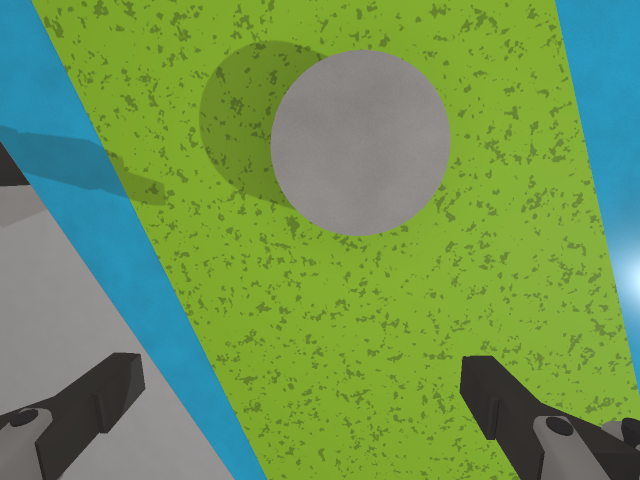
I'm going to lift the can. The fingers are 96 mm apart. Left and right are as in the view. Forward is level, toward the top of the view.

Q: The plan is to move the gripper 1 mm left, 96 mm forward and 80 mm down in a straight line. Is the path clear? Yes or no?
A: No
